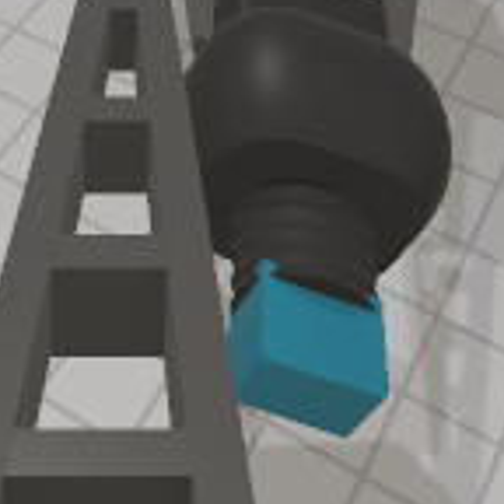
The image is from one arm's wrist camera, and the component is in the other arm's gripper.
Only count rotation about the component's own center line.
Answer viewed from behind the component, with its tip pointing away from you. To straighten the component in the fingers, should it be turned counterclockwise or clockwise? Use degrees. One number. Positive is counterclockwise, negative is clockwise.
-19

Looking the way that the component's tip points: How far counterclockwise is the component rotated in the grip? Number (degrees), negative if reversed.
19
